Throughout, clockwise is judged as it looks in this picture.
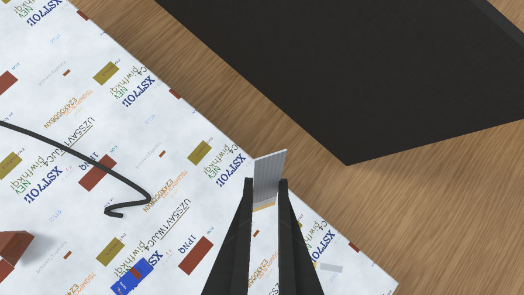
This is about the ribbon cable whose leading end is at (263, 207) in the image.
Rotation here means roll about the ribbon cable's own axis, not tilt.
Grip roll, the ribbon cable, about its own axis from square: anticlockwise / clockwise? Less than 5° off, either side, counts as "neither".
Anticlockwise
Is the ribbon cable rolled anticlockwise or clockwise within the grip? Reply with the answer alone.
Anticlockwise
